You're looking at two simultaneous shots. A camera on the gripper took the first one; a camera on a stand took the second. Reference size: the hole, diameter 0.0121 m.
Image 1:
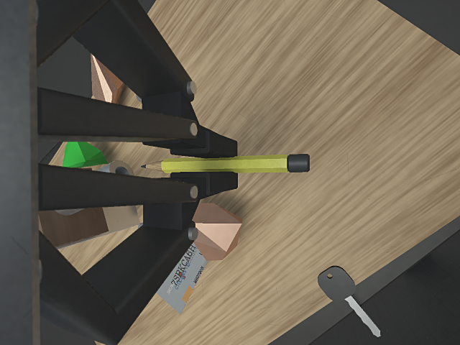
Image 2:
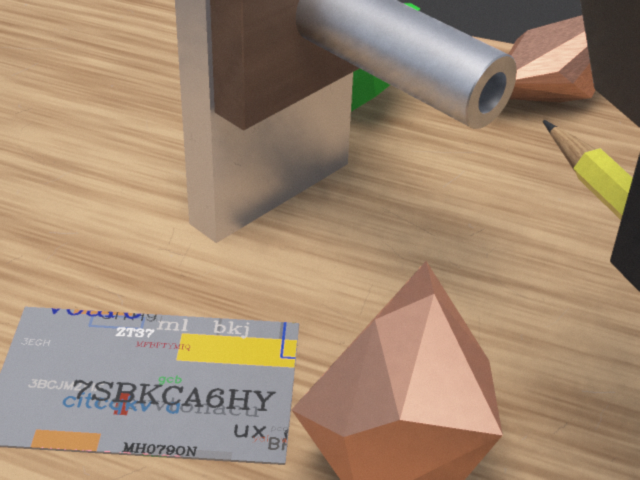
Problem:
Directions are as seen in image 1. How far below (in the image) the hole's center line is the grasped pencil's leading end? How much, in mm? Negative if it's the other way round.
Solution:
1
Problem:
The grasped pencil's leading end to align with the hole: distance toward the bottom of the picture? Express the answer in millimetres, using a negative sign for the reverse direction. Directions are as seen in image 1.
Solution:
-1
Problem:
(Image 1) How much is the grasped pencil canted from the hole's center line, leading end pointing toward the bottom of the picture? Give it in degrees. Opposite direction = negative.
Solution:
-19.0
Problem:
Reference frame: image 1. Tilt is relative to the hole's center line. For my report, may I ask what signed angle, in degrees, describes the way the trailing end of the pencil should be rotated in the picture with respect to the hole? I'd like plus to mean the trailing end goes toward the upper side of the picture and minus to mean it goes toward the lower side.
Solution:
+19.0°
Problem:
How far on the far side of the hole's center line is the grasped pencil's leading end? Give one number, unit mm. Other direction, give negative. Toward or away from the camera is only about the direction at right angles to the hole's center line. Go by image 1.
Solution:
0
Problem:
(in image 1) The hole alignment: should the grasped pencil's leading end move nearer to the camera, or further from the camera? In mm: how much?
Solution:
0 mm
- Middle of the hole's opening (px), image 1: (122, 174)
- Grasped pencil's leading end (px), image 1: (141, 166)
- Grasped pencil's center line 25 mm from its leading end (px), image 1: (172, 165)
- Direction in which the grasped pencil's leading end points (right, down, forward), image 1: [-0.93, 0.01, 0.36]
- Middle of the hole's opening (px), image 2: (492, 92)
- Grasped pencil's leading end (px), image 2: (544, 121)
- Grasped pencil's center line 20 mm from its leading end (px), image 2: (589, 164)
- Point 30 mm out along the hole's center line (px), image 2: (586, 140)
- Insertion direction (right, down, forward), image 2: [-0.71, -0.47, 0.52]
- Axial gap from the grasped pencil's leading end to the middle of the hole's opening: 17 mm
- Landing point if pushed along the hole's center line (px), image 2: (490, 93)
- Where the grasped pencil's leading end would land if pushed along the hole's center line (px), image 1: (123, 175)
